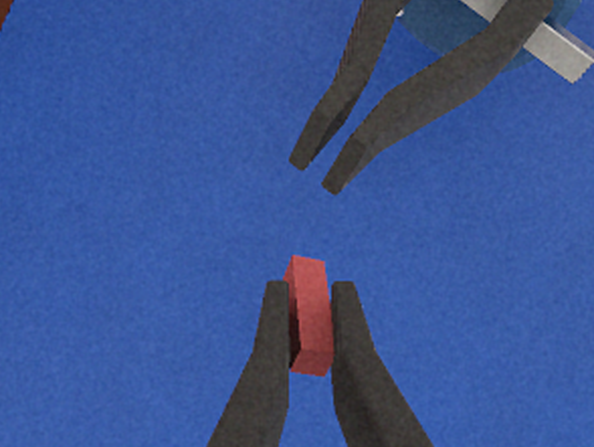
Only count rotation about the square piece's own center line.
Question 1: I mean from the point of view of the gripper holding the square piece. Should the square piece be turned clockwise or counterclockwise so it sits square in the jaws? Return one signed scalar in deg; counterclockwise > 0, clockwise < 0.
16
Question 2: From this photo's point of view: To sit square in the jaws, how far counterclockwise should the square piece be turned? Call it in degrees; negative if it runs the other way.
16
